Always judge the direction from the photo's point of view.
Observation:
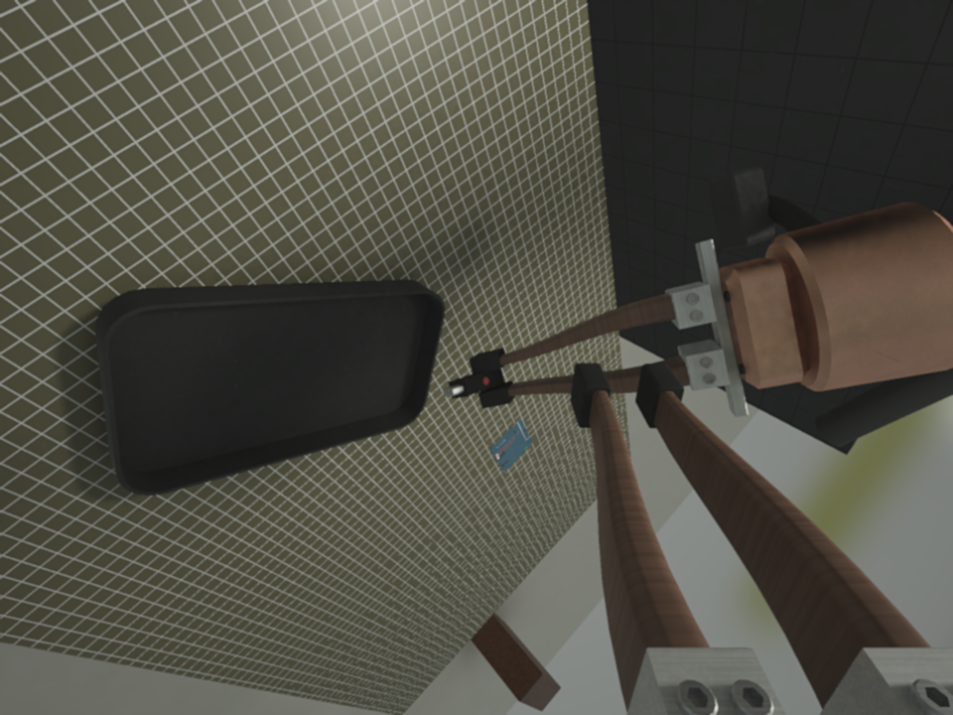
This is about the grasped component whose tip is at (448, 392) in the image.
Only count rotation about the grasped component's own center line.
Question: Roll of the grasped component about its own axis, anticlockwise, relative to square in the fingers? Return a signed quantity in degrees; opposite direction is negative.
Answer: 2
